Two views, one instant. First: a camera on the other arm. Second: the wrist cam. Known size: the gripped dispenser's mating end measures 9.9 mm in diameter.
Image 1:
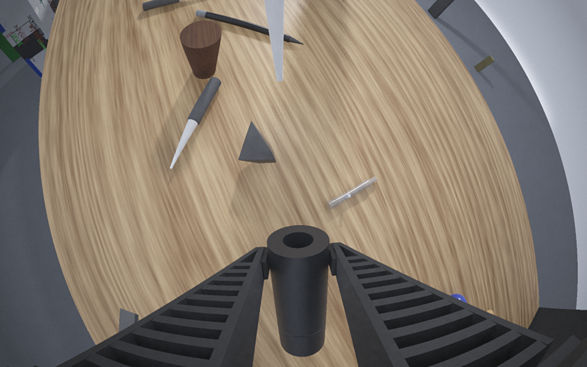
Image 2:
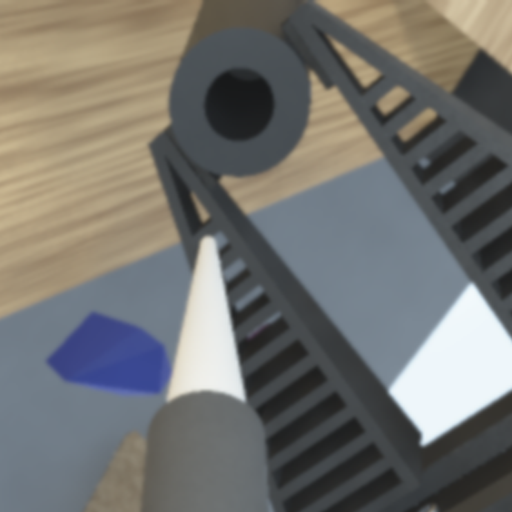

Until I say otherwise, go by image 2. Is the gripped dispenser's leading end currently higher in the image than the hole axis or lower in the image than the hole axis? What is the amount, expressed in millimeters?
Lower, 3.9 mm
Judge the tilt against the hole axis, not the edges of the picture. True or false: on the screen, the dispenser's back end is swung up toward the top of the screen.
False
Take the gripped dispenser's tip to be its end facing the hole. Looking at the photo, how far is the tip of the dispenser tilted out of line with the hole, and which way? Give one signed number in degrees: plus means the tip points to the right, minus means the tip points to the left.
-4°
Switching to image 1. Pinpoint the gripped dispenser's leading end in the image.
(279, 81)
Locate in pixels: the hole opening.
(298, 239)
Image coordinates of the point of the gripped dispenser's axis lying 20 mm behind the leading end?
(275, 24)
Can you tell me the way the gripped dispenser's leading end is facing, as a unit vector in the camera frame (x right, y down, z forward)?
[0.06, 0.91, 0.42]
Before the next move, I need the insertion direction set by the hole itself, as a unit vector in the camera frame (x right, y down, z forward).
[0.05, 0.95, 0.31]
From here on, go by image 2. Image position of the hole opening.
(239, 105)
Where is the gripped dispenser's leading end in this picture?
(208, 243)
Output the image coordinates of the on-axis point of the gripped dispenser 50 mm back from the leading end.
(205, 445)
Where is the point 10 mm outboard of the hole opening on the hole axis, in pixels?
(236, 119)
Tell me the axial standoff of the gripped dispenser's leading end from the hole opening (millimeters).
61.2 mm
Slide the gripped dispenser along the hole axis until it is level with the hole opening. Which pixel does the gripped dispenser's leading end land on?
(230, 127)
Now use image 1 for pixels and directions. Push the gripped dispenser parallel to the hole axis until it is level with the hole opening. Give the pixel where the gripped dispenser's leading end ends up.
(289, 242)
